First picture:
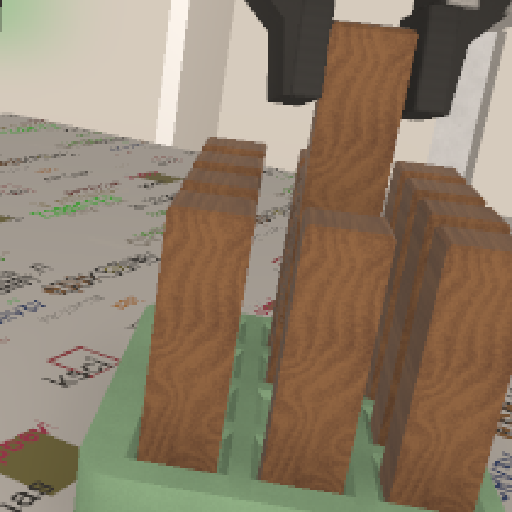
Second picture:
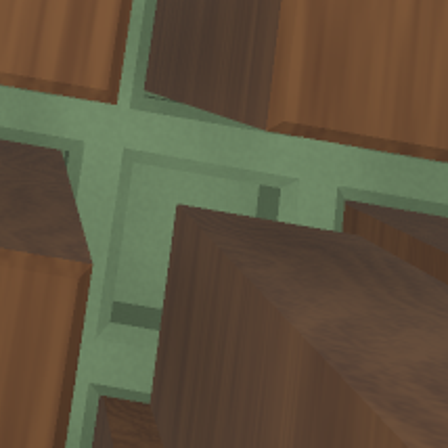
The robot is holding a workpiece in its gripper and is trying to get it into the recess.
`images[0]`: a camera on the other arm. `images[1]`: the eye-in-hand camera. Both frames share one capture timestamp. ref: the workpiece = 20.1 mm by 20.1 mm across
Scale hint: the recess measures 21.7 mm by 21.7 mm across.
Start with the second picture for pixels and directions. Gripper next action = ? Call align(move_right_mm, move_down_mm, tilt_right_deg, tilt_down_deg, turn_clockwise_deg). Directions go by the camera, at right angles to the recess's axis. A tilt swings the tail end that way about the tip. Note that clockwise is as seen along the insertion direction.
align(-0.4, 0.5, 0, 0, 0)
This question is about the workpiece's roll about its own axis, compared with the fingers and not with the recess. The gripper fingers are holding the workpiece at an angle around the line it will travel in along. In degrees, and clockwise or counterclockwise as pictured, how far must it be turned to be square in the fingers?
10 degrees, counterclockwise
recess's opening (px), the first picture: (300, 413)
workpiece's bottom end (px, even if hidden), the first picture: (317, 319)
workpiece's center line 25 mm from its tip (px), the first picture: (333, 230)
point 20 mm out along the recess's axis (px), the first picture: (312, 348)
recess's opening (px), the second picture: (199, 257)
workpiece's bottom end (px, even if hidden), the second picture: (254, 315)
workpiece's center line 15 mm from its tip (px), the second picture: (296, 365)
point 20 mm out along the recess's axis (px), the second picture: (231, 297)
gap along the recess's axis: 29 mm
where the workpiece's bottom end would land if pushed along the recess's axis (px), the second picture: (202, 253)
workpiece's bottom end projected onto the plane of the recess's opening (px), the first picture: (299, 413)
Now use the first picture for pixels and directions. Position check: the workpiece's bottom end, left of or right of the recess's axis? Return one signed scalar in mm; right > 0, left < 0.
0
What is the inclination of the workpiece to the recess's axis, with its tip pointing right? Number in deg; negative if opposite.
0
